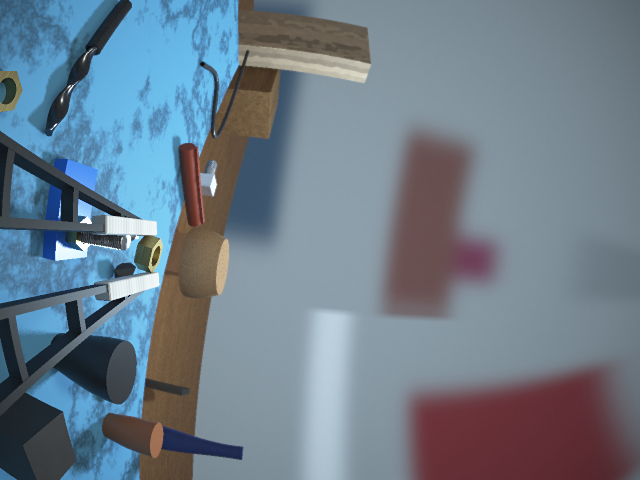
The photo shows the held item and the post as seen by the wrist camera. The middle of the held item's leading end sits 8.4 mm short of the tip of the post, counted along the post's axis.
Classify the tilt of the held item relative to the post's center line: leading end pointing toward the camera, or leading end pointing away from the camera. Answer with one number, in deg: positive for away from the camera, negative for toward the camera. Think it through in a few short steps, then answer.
If it were straight, the held item would be seen about 63° from end-on
It's seen about 70° from end-on
Its tail end leans 70 - 63 = 7° away from the camera, so its leading end points toward the camera
Final answer: -7
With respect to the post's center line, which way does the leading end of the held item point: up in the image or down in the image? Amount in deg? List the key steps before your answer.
Leading end at [141, 251]
10 mm back along its center line: [158, 257]
If it were straight, that would be at [158, 254]
The difference has a component of 3.1 px down in the image
At about 2.03 px/mm, that's 3.1 / 2.03 = 1.5 mm
Its tail end leans asin(1.5 / 10) = 9° that way, so its leading end points up in the image
Final answer: up, 9°
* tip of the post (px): [126, 241]
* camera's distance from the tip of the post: 16.2 cm
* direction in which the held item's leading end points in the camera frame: [-0.94, -0.29, -0.20]
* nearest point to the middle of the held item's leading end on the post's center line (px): [140, 243]
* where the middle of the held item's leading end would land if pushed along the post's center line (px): [127, 248]
